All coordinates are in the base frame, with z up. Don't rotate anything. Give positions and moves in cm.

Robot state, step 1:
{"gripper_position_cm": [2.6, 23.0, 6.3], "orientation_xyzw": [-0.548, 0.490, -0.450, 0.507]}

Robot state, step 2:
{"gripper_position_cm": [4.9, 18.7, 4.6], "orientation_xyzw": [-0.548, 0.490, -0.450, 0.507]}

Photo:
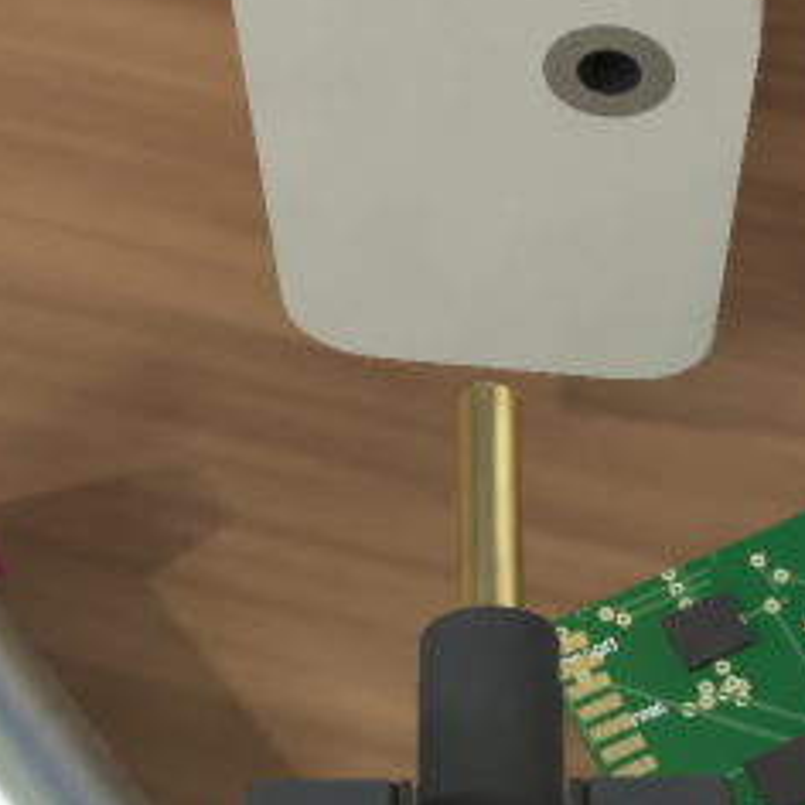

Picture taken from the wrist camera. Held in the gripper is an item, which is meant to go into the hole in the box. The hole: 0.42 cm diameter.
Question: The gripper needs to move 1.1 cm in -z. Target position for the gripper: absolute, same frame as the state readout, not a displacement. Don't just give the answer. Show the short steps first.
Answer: Now at [4.9, 18.7, 4.6]
Move by [0.0, 0.0, -1.1]
x: 4.9 + 0.0 = 4.9
y: 18.7 + 0.0 = 18.7
z: 4.6 - 1.1 = 3.5
So: [4.9, 18.7, 3.5]
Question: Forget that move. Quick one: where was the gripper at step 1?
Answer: [2.6, 23.0, 6.3]
